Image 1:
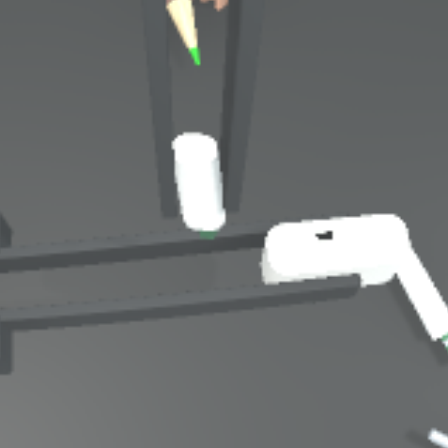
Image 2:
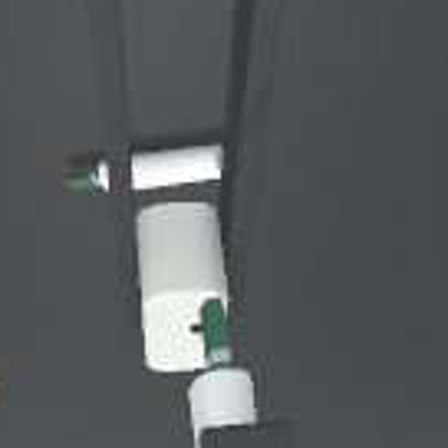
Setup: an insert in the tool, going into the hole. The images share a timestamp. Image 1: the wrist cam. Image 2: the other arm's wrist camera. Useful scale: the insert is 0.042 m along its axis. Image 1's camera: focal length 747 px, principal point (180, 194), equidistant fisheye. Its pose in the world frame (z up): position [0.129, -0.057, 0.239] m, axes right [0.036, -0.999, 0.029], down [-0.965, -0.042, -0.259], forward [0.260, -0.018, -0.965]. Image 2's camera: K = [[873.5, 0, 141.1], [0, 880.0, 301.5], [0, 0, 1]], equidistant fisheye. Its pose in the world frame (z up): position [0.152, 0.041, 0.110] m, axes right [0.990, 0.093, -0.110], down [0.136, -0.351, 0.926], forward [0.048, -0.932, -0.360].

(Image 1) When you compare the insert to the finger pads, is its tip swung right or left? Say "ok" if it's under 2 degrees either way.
right
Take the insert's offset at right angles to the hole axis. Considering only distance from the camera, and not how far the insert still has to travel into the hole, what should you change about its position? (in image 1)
Move it farther from the camera
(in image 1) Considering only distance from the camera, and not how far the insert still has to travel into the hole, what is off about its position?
It is too close to the camera
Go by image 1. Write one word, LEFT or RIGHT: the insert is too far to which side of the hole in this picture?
LEFT
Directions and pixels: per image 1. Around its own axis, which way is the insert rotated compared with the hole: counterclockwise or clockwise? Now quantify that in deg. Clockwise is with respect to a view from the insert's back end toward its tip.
Unclear from this view: somewhere between 32 degrees clockwise and 2 degrees counterclockwise. A closer look or another angle would help.
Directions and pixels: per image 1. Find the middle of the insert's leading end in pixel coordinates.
(207, 234)
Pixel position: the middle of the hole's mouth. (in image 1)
(324, 236)
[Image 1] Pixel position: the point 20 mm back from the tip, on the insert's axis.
(201, 198)
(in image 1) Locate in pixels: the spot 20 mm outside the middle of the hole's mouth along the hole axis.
(338, 202)
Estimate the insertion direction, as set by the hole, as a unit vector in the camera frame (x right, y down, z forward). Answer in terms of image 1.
[0.02, 0.43, 0.90]
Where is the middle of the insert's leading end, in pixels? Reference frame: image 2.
(209, 304)
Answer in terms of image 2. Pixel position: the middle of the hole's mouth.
(197, 328)
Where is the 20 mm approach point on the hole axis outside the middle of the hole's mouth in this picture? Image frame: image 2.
(209, 444)
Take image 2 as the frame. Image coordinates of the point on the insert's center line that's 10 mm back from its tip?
(218, 373)
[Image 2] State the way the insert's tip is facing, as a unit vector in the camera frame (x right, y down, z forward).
[-0.08, -0.88, 0.46]
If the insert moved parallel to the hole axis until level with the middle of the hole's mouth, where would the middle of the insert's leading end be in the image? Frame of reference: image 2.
(203, 249)
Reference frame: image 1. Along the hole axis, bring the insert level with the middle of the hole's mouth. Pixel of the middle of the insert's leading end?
(207, 247)
